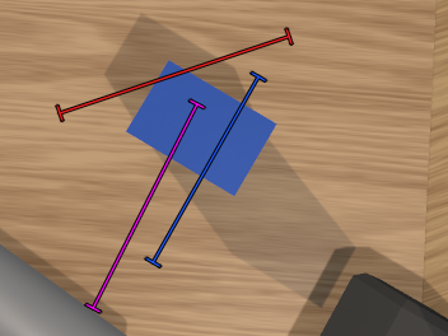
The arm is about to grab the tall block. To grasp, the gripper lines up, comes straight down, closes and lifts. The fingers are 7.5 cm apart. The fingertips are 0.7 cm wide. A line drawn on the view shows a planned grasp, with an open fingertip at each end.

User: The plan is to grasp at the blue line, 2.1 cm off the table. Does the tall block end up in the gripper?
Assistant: Yes
